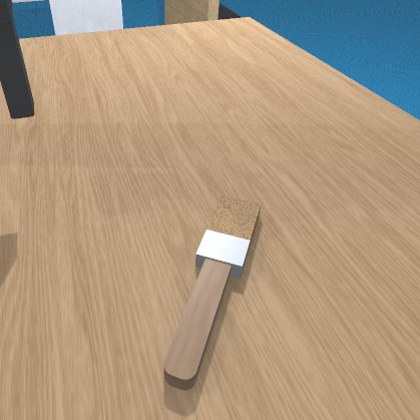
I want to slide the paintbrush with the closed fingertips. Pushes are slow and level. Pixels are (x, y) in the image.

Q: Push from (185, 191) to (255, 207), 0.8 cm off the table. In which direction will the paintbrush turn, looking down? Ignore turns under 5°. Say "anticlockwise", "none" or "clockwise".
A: clockwise

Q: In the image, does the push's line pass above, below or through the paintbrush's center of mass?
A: Above it

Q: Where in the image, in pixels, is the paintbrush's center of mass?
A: (218, 265)

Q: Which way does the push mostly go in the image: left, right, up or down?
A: right
